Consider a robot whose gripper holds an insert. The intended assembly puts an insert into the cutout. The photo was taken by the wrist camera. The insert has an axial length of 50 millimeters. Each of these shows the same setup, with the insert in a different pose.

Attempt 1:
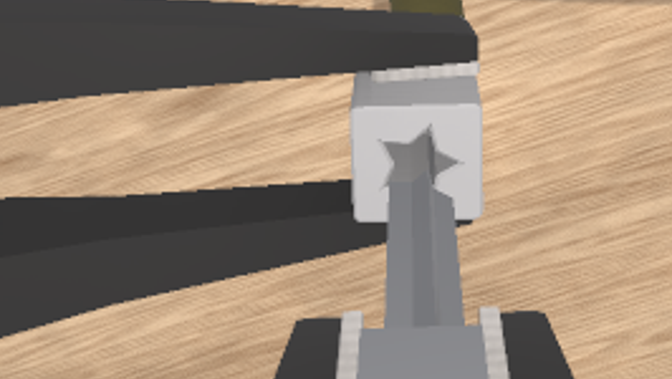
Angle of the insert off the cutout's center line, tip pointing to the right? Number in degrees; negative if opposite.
0.0
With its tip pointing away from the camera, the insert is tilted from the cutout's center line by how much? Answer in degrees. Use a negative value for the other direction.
0.0
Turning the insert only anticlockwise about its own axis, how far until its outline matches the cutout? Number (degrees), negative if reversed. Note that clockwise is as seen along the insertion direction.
0.0
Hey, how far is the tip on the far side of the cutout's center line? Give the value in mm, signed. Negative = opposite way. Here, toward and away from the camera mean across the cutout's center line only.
0
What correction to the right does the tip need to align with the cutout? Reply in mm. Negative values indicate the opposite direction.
0
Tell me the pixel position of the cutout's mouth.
x=417, y=165

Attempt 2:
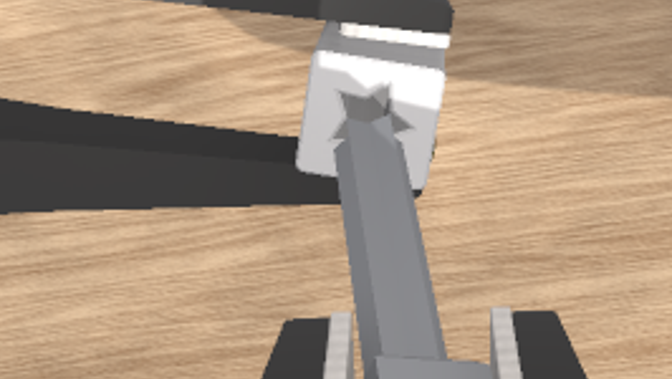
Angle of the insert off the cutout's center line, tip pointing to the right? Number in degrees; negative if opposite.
-14.2
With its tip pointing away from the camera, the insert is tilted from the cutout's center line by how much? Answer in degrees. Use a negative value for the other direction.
-21.1
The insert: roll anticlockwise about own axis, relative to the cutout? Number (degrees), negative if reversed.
-8.6
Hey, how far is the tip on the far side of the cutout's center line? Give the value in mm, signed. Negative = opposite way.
-2
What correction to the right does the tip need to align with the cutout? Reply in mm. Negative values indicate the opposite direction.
0
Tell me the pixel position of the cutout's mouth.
x=369, y=122

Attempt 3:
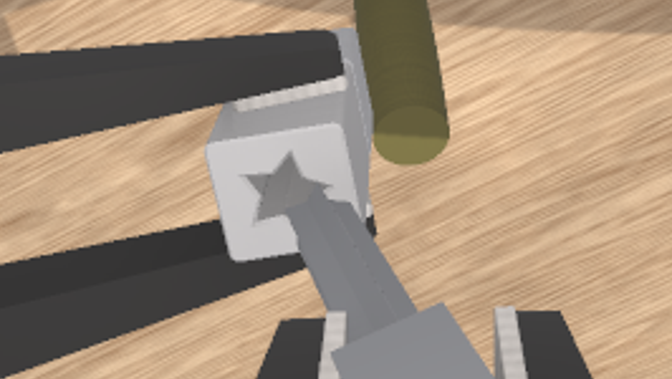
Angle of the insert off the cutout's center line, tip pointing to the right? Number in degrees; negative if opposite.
-16.8
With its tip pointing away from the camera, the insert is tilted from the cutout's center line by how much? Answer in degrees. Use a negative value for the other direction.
6.4
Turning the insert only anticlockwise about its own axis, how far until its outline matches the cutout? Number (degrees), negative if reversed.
-5.6
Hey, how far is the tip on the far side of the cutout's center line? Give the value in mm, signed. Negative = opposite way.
0
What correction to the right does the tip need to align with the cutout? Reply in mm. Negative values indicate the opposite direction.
-4
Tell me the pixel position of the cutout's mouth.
x=285, y=195
